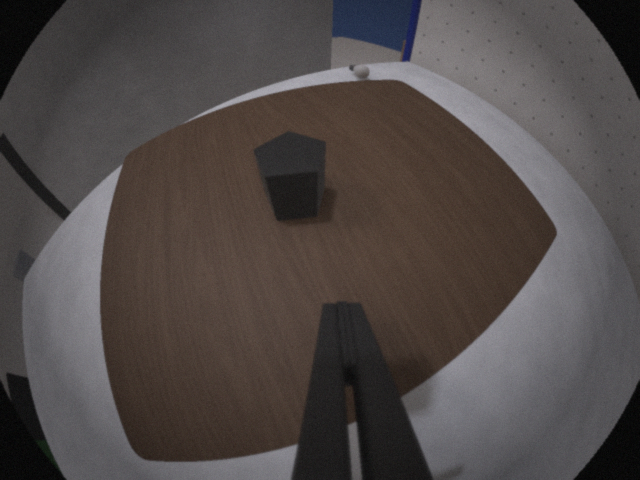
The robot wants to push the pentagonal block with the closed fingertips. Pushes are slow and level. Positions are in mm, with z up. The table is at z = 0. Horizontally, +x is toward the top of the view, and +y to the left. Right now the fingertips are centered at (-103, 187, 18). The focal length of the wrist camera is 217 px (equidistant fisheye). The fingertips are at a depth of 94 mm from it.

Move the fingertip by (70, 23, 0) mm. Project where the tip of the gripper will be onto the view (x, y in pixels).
(297, 193)

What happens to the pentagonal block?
It slides along with almost no turn.
